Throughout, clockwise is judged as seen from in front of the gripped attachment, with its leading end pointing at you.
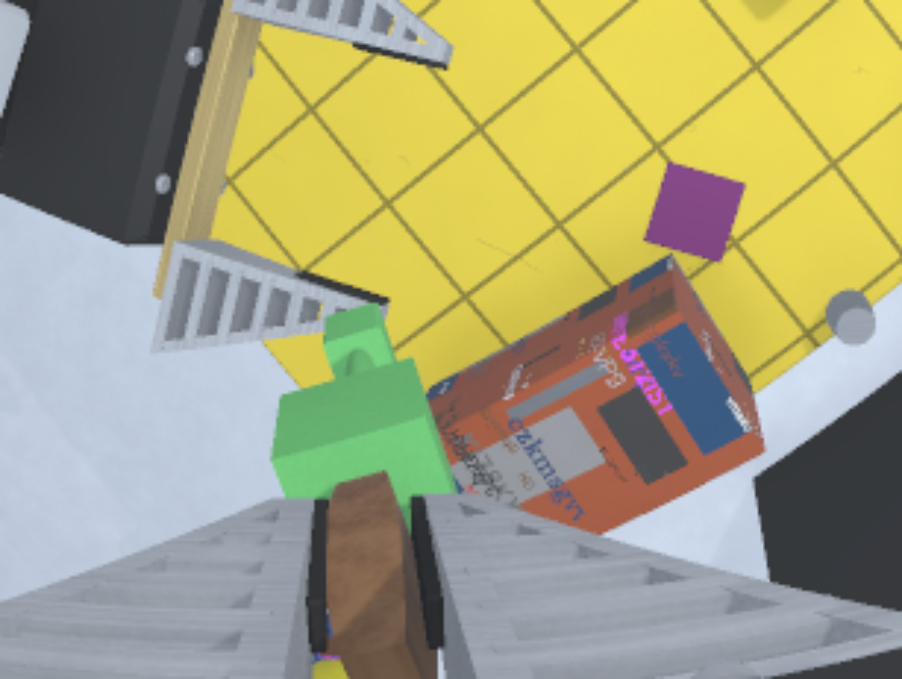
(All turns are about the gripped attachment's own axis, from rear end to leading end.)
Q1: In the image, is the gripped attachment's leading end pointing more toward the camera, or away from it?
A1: Away
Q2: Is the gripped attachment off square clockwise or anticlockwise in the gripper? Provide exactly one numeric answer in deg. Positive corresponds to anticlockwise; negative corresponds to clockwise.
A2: -15.9
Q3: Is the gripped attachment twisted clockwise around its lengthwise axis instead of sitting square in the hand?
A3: Yes
